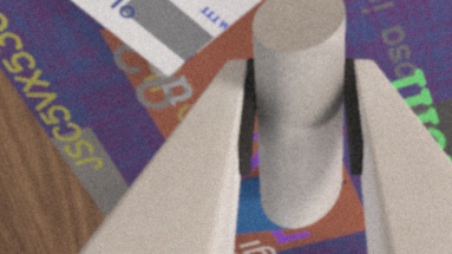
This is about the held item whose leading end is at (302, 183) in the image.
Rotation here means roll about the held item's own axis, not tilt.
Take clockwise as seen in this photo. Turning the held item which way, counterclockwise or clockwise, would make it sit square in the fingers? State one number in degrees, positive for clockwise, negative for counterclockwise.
-13
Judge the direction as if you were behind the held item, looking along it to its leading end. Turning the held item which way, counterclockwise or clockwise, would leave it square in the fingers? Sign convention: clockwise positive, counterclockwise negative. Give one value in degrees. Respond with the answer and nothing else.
-13
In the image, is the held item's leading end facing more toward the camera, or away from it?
away
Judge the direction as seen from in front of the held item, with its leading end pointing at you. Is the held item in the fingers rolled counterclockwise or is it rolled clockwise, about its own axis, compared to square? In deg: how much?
13° counterclockwise
